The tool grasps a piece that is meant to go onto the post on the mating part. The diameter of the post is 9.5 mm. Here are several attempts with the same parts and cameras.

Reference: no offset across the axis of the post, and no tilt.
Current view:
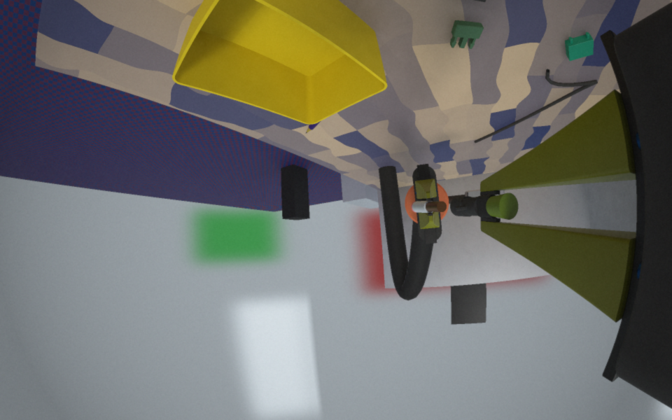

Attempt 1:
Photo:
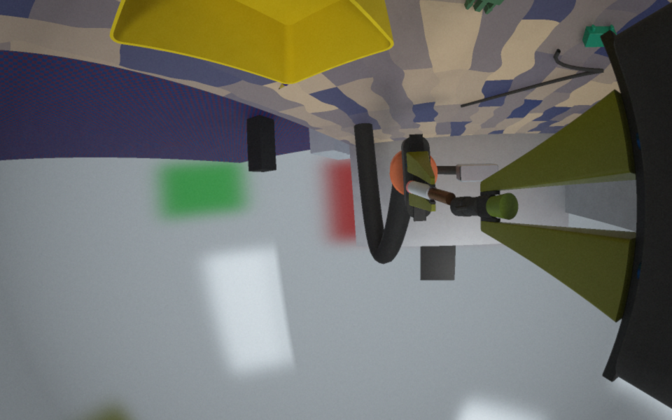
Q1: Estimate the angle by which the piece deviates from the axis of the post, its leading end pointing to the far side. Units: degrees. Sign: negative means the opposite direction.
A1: 10.7

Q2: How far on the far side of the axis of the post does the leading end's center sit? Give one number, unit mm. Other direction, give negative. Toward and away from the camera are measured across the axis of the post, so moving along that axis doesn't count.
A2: 6.8

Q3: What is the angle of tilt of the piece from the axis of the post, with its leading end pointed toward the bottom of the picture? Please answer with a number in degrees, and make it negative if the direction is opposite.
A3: 9.3

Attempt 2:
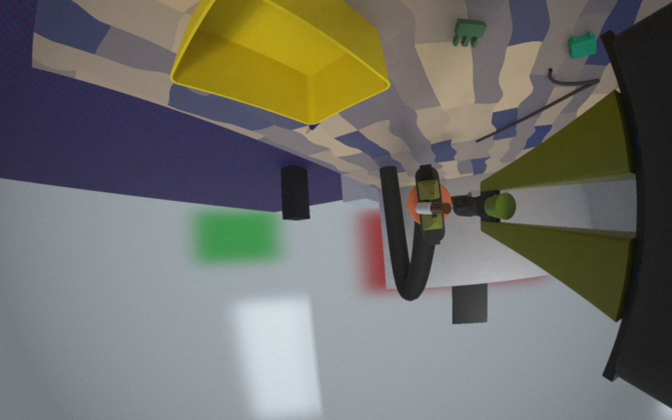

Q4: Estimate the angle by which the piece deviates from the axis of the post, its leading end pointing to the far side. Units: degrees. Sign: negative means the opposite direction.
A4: 4.1

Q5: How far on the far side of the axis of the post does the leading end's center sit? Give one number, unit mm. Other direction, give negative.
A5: 0.0

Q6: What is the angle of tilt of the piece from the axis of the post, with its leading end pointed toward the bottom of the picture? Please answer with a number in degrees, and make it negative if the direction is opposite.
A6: 0.1

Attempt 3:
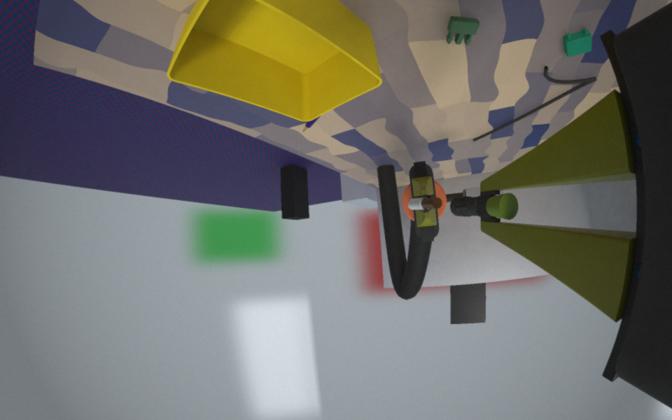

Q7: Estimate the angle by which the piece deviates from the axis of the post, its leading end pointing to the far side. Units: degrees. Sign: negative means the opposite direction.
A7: 0.0

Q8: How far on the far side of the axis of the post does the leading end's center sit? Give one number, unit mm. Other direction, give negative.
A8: 5.2

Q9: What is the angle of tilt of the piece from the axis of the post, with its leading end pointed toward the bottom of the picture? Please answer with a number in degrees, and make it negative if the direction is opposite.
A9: 0.0

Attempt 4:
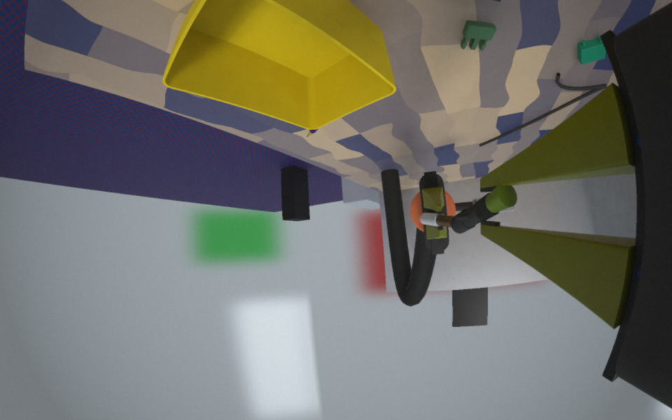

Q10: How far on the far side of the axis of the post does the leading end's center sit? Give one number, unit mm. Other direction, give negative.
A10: -3.9

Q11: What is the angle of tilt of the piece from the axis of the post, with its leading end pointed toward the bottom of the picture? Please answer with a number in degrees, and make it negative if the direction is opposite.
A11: 18.7

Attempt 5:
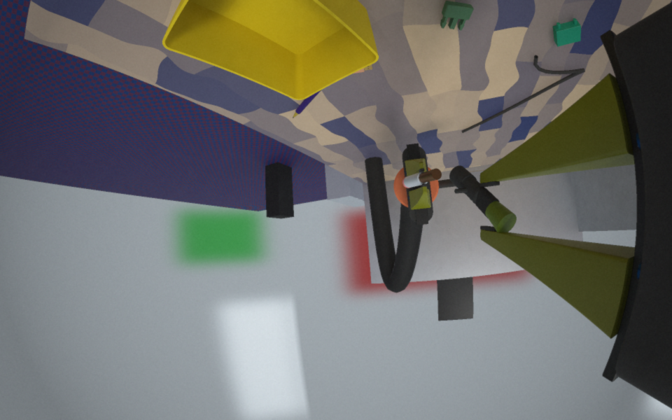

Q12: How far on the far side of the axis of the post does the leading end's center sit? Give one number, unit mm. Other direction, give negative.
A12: 1.7

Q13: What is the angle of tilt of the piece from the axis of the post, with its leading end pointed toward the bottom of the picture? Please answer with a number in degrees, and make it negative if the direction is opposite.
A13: -32.5

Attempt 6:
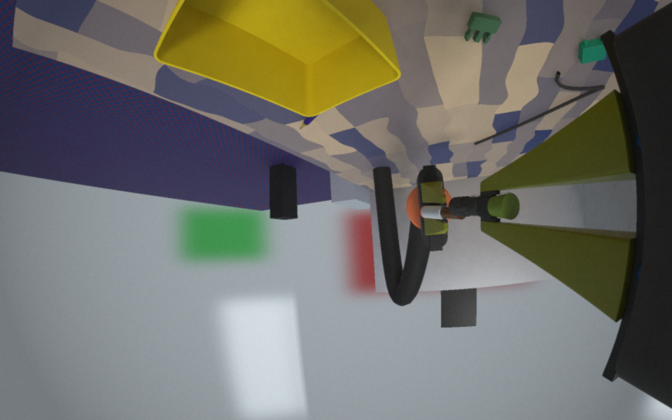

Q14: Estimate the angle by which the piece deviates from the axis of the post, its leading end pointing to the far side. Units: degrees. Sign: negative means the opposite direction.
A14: 0.0

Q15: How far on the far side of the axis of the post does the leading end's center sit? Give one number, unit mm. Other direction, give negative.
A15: -6.1

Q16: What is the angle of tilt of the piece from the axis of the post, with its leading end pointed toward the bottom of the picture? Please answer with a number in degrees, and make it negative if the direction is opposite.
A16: 0.0

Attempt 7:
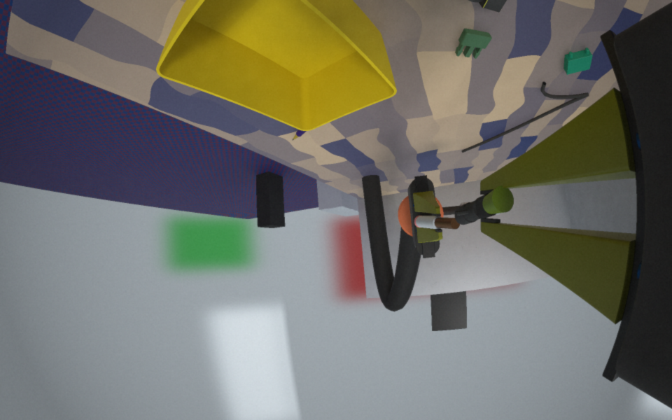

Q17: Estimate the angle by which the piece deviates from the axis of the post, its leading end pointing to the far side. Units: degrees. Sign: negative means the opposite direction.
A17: 13.6

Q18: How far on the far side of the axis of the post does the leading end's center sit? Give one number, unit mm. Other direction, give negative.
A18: -4.3

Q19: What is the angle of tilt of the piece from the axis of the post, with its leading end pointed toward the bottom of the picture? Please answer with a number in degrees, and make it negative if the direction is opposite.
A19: 7.7
